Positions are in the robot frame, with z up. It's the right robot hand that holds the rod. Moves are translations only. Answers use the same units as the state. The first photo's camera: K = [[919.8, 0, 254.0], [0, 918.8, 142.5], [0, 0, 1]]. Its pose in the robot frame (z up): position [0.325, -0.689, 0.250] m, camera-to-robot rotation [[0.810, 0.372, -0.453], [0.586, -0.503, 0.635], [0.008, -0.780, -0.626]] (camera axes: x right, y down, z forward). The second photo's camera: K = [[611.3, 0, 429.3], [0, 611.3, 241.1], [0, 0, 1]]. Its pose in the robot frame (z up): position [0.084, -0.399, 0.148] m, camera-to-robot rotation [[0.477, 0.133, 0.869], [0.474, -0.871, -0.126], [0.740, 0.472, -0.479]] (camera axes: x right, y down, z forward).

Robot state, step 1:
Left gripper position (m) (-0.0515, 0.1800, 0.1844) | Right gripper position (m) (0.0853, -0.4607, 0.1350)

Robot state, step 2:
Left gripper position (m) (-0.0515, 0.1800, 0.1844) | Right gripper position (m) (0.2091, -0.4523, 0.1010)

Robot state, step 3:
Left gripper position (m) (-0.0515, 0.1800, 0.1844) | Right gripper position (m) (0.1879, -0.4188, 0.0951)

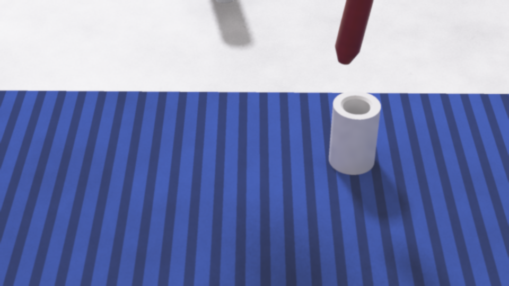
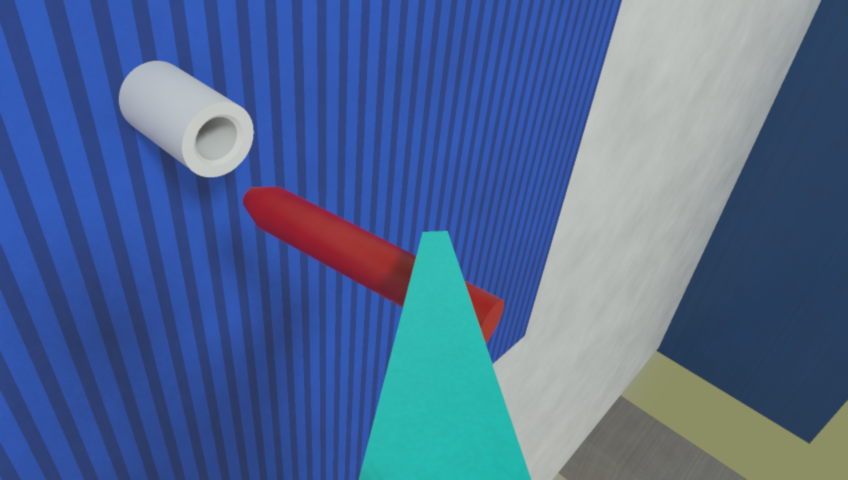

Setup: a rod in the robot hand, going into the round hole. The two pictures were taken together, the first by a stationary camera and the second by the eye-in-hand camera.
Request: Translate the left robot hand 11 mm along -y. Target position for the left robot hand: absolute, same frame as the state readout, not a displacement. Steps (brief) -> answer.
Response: Now at (-0.0515, 0.1800, 0.1844)
Move by (0.0000, -0.0110, 0.0000)
x: -0.0515 + 0.0000 = -0.0515
y: 0.1800 - 0.0110 = 0.1690
z: 0.1844 + 0.0000 = 0.1844
Answer: (-0.0515, 0.1690, 0.1844)
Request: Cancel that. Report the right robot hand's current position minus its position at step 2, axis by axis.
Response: (-0.0212, 0.0335, -0.0059)
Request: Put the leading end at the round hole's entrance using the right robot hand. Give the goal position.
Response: (0.1924, -0.4133, 0.0727)
